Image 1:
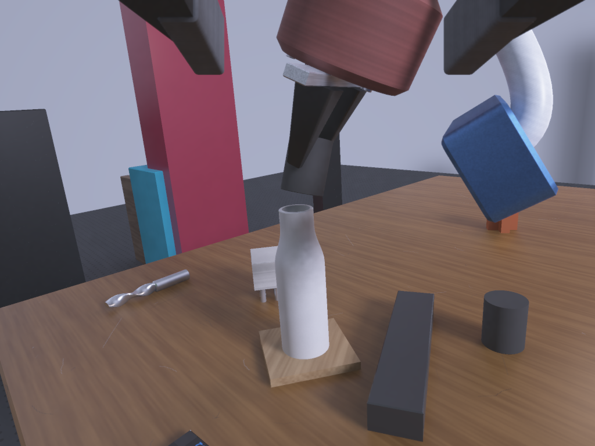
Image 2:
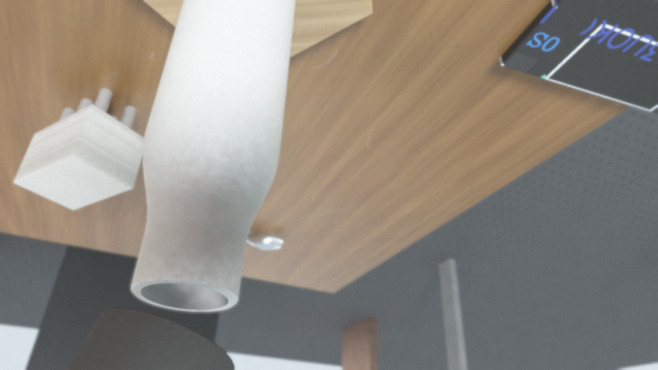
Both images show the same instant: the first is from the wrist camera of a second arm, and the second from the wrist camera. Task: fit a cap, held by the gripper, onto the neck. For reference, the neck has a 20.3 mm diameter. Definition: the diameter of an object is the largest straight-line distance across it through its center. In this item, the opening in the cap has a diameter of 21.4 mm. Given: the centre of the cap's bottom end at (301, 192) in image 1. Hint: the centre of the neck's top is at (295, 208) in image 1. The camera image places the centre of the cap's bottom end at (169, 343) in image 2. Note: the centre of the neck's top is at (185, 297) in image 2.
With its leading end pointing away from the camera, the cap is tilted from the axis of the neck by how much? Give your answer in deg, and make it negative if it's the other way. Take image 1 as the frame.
-9

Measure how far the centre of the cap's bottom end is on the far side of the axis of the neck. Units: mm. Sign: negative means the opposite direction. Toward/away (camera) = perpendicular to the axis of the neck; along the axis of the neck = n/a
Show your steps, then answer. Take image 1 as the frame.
Image 1: leading end at (301, 192), neck at (295, 208)
Image 2: leading end at (169, 343), neck at (185, 297)
Let g be the gap along the axis, d the offset away from image 1's camera, and s the offset to the right in image 1
s ≈ 4.1 mm
In image 1 it looks 8.8 mm out along the axis: 0.97 g + 0.24 d = 8.8
In image 2 it looks -1.2 mm across the axis (right is positive): -0.75 d - 0.67 s = -1.2
Solving: g = 9.6 mm, d = -2.1 mm
Answer: -2.1

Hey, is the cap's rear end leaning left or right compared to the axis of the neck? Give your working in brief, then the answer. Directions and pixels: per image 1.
Leading end at (301, 192)
20 mm back along its center line: (308, 157)
If it were straight, that would be at (299, 157)
The difference has a component of 8.7 px right
At about 1.77 px/mm, that's 8.7 / 1.77 = 4.9 mm
Its rear end leans asin(4.9 / 20) = 14° that way, so its leading end points left
Answer: right

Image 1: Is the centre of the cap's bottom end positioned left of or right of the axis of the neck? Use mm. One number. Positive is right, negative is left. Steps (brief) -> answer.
Leading end at (301, 192), neck at (295, 208)
Gap along the axis ≈ 9.6 mm
Pushed straight on, it lands at (302, 208)
Its miss has a component of 7.0 px right
Scale that way ≈ 1.71 px/mm
Offset = 7.0 / 1.71 = 4.1 mm
Answer: +4.1
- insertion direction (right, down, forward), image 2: [0.03, -0.86, 0.51]
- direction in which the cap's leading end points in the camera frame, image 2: [0.27, -0.73, 0.63]
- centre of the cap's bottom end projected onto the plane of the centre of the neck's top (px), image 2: (179, 289)
